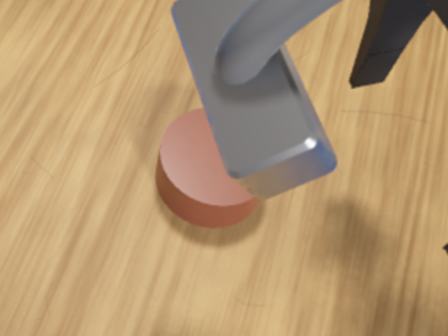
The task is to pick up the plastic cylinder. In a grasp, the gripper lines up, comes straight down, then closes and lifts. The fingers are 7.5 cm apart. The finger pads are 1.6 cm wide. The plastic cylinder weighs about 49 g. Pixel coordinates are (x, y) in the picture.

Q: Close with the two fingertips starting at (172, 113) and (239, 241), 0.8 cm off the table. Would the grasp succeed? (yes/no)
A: yes
